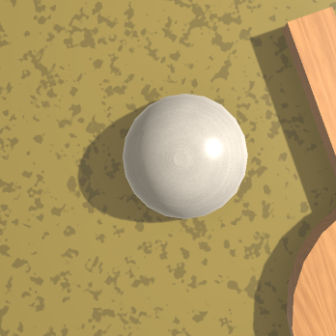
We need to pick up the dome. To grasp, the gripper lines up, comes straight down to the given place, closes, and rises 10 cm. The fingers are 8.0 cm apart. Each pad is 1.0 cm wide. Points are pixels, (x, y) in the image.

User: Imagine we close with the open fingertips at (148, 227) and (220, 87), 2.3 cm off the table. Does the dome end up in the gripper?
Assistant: No.
